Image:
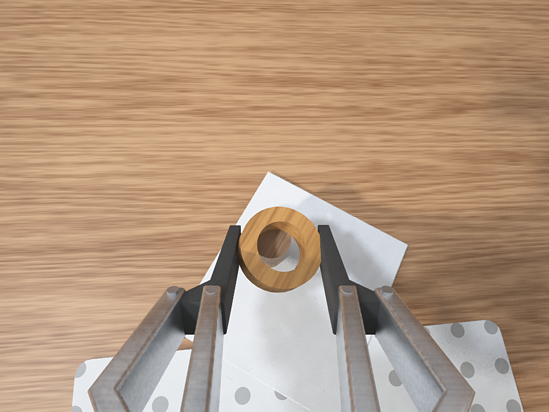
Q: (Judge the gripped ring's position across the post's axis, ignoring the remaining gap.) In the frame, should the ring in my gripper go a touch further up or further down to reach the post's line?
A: up
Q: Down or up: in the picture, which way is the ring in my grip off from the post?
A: down
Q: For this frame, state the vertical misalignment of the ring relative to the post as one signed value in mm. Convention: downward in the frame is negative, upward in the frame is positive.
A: -8.8 mm
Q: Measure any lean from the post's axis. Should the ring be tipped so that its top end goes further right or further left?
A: left
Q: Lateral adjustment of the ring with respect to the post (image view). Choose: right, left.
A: Left
